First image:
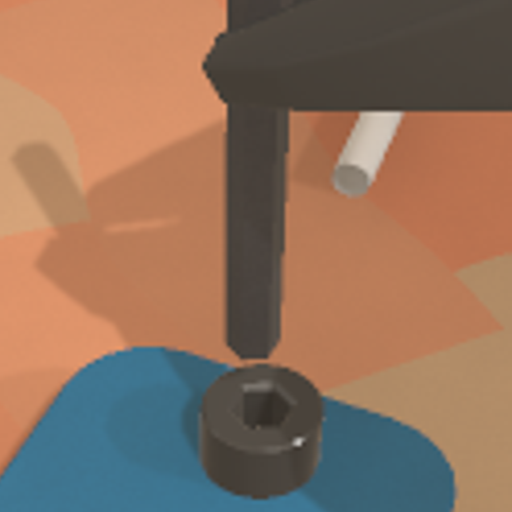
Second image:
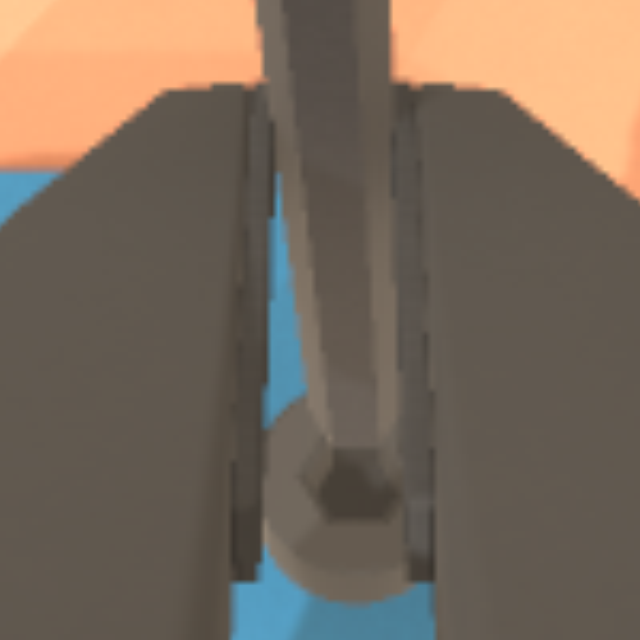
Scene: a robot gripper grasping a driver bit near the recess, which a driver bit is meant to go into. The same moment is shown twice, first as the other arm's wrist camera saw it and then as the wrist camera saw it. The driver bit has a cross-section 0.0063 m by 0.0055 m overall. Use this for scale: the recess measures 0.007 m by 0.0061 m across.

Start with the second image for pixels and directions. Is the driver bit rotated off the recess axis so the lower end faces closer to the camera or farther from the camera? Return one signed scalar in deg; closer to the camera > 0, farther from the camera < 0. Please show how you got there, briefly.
Lower end at [356, 409]
50 mm back along its center line: [328, 70]
If it were straight, that would be at [365, 81]
The difference has a component of 9.7 px farther from the camera
At about 18.58 px/mm, that's 9.7 / 18.58 = 0.5 mm
Its upper end leans asin(0.5 / 50) = 1° that way, so its lower end points closer to the camera
Answer: 1
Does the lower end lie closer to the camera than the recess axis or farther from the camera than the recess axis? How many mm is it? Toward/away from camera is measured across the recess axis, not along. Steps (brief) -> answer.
The second image: lower end at [356, 409], recess at [357, 474]
The first image: lower end at [252, 344], recess at [262, 405]
Let g be the gap along the axis, d the offset away from the second image's camera, and s the offset to the right in the second image
s ≈ -0.2 mm
In the second image it looks 4.3 mm out along the axis: 0.29 g + 0.96 d = 4.3
In the first image it looks 6.8 mm out along the axis: 0.69 g + 0.28 d + 0.66 s = 6.8
Solving: g = 9.4 mm, d = 1.6 mm
Answer: 1.6 mm farther
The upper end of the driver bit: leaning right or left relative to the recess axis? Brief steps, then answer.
Lower end at [356, 409]
50 mm back along its center line: [328, 70]
If it were straight, that would be at [365, 81]
The difference has a component of 37.1 px left
At about 20.68 px/mm, that's 37.1 / 20.68 = 1.8 mm
Its upper end leans asin(1.8 / 50) = 2° that way, so its lower end points right
Answer: Left
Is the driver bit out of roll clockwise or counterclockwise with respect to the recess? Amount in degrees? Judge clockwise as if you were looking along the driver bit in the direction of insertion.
0°
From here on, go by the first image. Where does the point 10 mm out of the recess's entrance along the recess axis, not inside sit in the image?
[266, 343]
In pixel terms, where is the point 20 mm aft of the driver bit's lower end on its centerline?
[255, 210]
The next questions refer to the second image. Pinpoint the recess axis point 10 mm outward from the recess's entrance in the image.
[358, 430]
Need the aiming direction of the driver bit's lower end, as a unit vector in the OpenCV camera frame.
[0.04, 0.45, 0.89]
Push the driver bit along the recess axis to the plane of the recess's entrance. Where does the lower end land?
[355, 452]
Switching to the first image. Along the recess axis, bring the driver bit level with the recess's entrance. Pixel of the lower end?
[249, 401]
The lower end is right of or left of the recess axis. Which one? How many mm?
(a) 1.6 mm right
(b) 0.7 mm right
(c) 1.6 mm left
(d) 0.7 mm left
c
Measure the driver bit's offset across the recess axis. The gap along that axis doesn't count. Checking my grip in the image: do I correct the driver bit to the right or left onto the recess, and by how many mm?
Right, 1.6 mm
